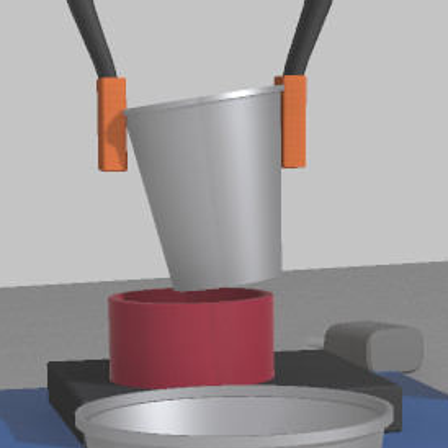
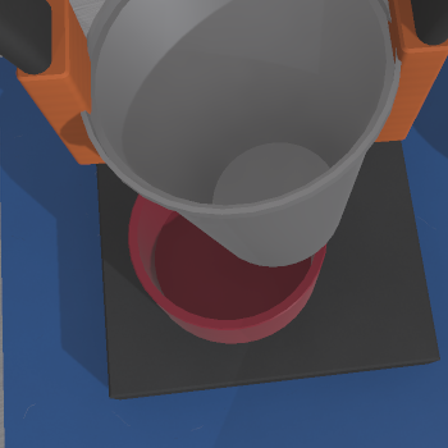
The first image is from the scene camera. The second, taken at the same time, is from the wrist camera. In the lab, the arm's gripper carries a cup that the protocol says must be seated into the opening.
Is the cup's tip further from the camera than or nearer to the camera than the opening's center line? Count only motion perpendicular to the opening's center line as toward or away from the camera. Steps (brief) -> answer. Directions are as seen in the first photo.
The first photo: lower end at (227, 281), opening at (190, 295)
The second photo: lower end at (275, 202), opening at (227, 231)
Let g be the gap along the axis, d the offset away from the first photo's camera, and s the offset to the right in the first photo
s ≈ 13.4 mm
In the first photo it looks 4.5 mm out along the axis: 0.99 g + 0.1 d = 4.5
In the second photo it looks 5.4 mm out along the axis: 0.33 g + 0.9 d - 0.27 s = 5.4
Solving: g = 3.7 mm, d = 8.7 mm
So: further
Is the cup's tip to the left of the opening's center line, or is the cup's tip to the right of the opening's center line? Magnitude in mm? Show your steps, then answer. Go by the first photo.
Lower end at (227, 281), opening at (190, 295)
Gap along the axis ≈ 3.6 mm
Pushed straight in, it lands at (228, 292)
Its miss has a component of 37.5 px to the right
Scale that way ≈ 2.81 px/mm
Offset = 37.5 / 2.81 = 13.3 mm
So: right, 13.3 mm
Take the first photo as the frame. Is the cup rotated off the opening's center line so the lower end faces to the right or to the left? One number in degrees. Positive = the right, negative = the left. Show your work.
Lower end at (227, 281)
50 mm back along its center line: (207, 141)
If it were straight, that would be at (225, 140)
The difference has a component of 18.4 px to the left
At about 2.83 px/mm, that's 18.4 / 2.83 = 6.5 mm
Its top leans asin(6.5 / 50) = 7° that way, so its lower end points to the right
So: 7
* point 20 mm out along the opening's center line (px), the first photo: (189, 238)
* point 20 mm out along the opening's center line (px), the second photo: (222, 206)
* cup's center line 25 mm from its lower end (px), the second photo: (264, 163)
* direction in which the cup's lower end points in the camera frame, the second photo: [0.13, 0.23, 0.96]
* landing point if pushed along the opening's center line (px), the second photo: (275, 206)
